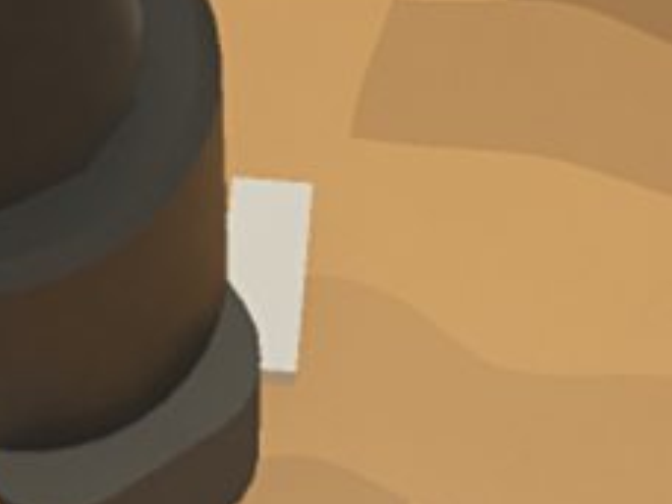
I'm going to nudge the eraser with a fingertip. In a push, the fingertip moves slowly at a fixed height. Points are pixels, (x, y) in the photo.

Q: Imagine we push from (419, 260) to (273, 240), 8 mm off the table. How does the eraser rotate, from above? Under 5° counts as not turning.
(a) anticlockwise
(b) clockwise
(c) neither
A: a
